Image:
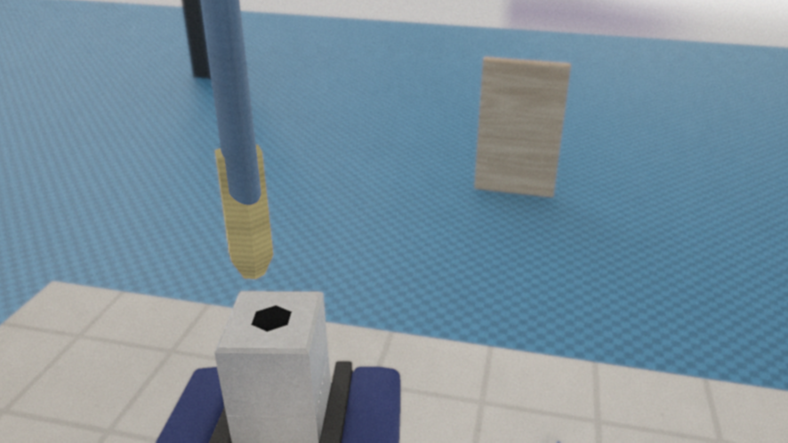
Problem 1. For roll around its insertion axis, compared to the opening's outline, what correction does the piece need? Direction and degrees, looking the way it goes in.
Clockwise 23°
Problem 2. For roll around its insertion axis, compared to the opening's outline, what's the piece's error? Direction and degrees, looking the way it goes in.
Counterclockwise 23°
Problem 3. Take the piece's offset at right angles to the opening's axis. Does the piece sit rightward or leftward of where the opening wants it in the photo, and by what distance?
Leftward, 1.1 mm
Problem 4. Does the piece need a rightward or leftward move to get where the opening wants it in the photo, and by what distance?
Rightward, 1.1 mm
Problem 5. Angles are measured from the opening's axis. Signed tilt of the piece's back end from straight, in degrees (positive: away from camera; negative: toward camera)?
+5°
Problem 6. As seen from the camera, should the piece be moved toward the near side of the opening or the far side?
far
